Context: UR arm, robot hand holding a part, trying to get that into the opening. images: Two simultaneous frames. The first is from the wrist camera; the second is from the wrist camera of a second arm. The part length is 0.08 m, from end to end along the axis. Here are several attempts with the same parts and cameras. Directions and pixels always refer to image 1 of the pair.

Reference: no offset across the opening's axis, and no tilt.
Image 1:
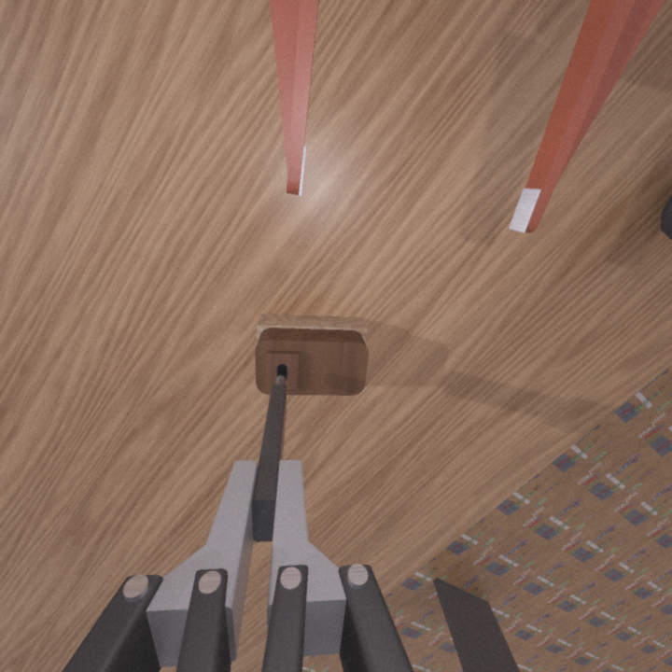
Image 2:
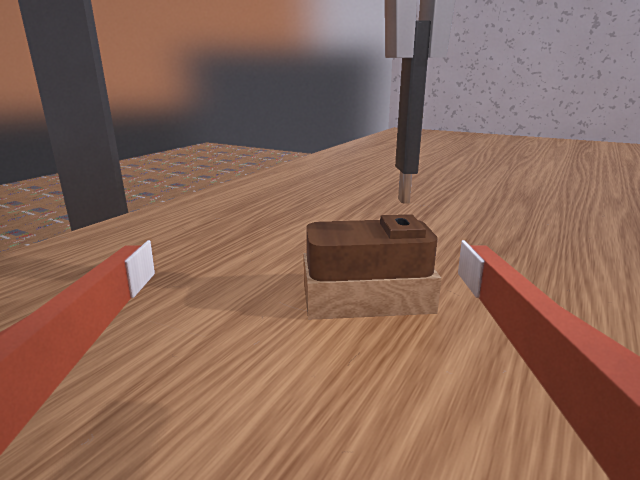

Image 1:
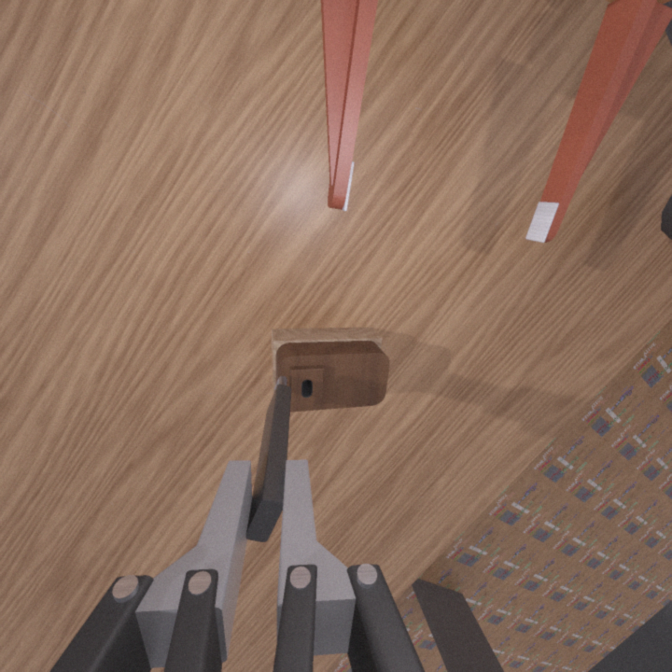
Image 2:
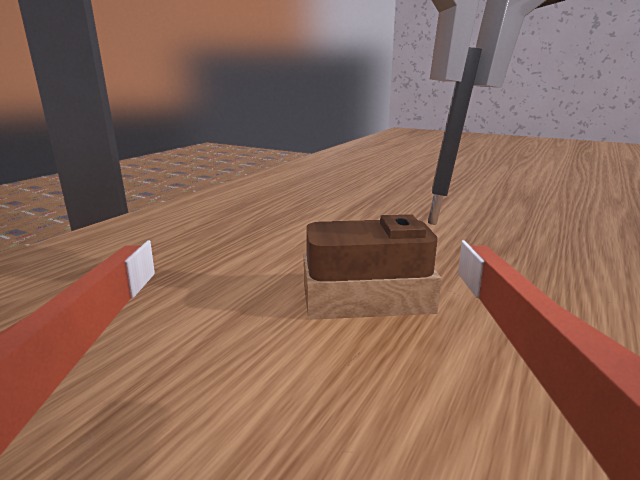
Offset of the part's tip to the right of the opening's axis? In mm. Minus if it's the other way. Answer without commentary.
-12.8
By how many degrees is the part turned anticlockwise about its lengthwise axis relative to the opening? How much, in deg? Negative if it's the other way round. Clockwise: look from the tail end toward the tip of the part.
-19.0
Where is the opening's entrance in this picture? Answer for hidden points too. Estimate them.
[307, 388]
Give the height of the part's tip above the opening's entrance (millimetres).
0.9 mm

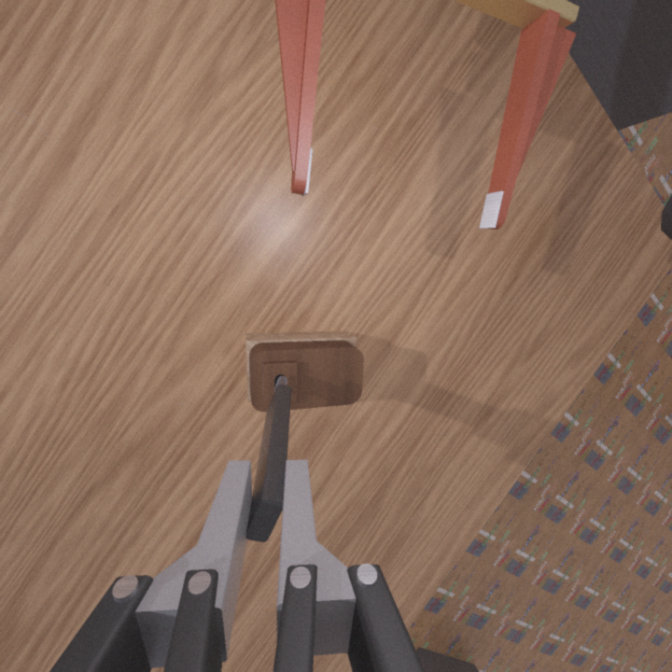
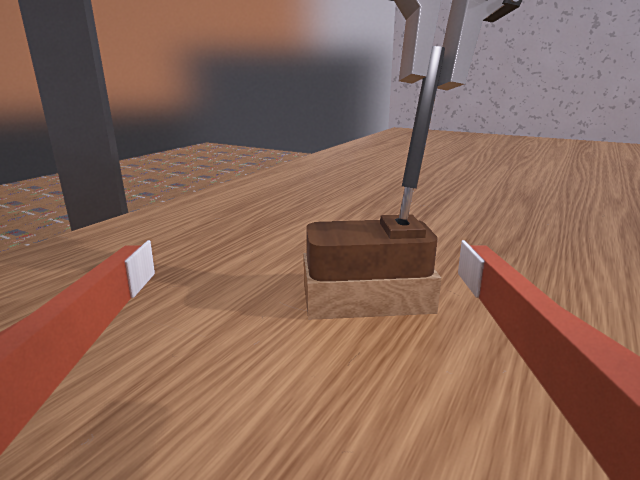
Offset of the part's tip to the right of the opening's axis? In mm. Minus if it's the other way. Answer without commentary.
0.5
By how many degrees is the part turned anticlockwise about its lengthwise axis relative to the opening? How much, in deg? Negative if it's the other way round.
-19.1
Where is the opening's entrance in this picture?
[280, 384]
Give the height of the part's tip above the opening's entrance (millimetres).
2.3 mm

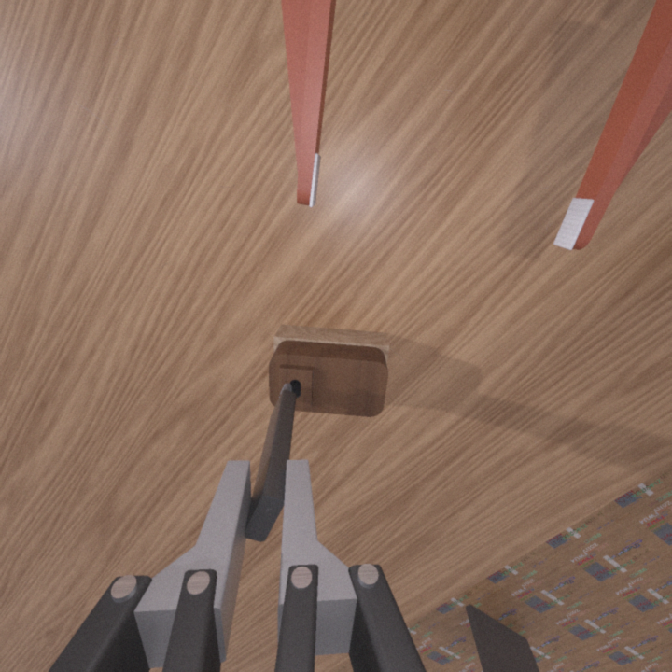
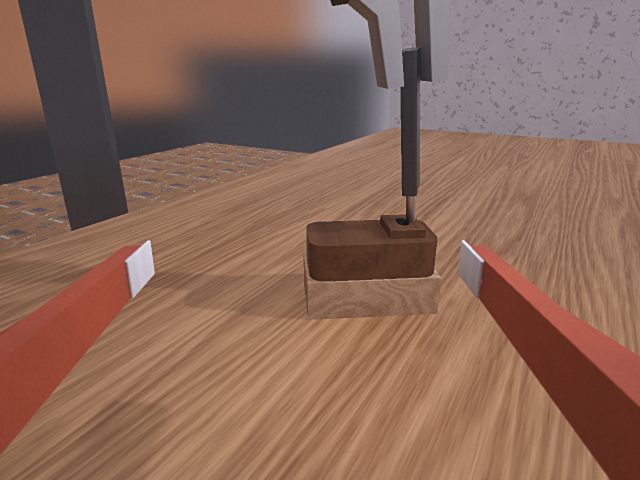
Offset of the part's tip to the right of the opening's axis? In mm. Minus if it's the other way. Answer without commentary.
-4.4
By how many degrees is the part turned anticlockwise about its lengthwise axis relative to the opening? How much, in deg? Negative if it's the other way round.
-21.5
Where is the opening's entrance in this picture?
[295, 388]
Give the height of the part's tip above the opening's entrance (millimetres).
0.9 mm
